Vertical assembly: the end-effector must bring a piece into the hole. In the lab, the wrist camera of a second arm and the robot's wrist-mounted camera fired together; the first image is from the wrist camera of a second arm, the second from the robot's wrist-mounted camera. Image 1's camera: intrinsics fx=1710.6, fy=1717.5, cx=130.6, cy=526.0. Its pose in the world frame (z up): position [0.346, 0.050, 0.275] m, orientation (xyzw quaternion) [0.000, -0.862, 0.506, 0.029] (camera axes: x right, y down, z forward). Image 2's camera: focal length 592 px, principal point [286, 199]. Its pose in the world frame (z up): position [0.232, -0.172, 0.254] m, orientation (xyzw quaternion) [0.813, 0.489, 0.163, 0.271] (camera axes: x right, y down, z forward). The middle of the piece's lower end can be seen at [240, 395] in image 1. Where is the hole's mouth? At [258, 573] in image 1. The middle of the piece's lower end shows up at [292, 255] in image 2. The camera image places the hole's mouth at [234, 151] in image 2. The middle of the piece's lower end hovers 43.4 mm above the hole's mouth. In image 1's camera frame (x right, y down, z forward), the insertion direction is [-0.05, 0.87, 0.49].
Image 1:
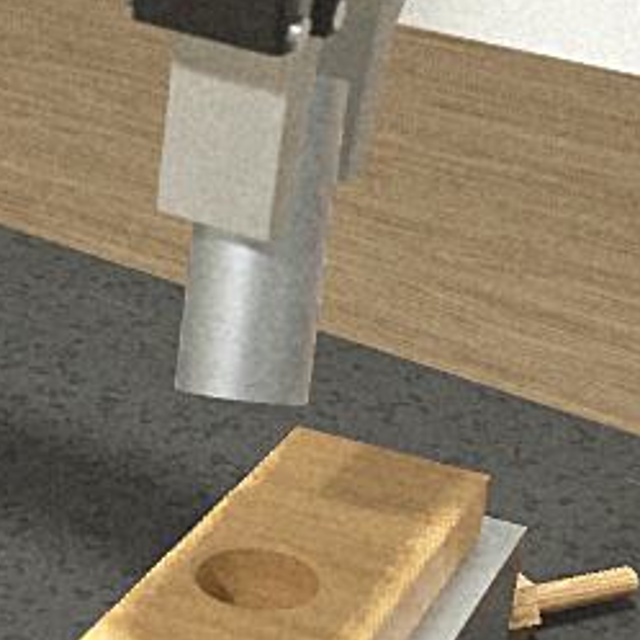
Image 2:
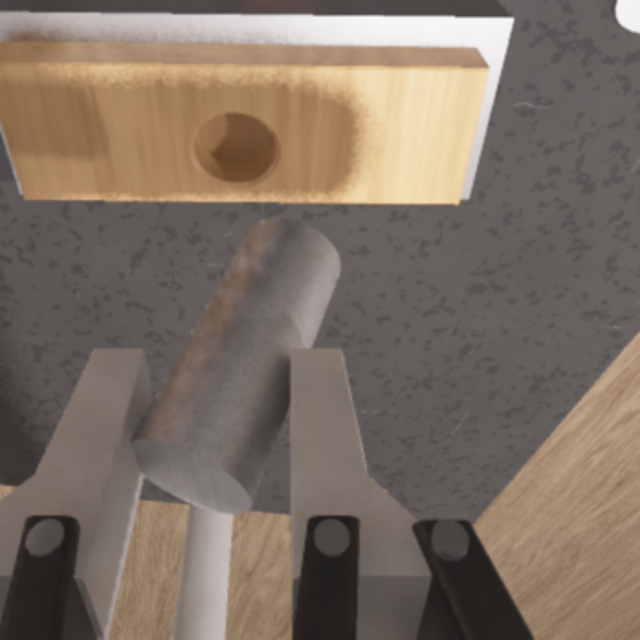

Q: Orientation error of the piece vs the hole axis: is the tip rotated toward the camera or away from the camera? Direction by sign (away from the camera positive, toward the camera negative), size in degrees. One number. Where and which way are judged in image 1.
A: -20
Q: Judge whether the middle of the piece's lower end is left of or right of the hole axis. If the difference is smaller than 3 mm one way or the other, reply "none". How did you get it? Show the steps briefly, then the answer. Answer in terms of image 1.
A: Tip at [240, 395], hole at [258, 573]
Gap along the axis ≈ 43.4 mm
Pushed straight in, it lands at [221, 612]
Its miss has a component of 32.8 px left
Scale that way ≈ 5.39 px/mm
Offset = 32.8 / 5.39 = 6.1 mm
=> left
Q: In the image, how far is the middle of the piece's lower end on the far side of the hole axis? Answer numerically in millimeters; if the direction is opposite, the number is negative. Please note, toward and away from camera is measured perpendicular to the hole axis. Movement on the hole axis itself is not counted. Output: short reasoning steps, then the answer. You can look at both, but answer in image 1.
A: Image 1: tip at [240, 395], hole at [258, 573]
Image 2: tip at [292, 255], hole at [234, 151]
Let g be the gap along the axis, d the offset away from image 1's camera, and s the offset to the right in image 1
s ≈ -6.1 mm
In image 1 it looks 29.8 mm out along the axis: 0.86 g + 0.51 d + 0.01 s = 29.8
In image 2 it looks 16.0 mm across the axis (right is positive): -0.87 d - 0.49 s = 16.0
Solving: g = 43.6 mm, d = -15.0 mm
=> -15.0
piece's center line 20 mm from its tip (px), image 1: [255, 276]
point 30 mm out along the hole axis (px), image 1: [272, 431]
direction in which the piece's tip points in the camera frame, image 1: [-0.11, 0.98, 0.16]
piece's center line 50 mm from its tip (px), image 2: [195, 462]
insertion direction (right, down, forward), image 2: [0.00, -0.60, 0.80]
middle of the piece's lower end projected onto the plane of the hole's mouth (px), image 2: [291, 153]
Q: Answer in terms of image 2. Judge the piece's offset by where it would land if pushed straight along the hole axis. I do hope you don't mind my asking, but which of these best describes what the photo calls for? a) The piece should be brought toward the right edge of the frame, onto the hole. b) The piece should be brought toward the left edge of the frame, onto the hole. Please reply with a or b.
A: b
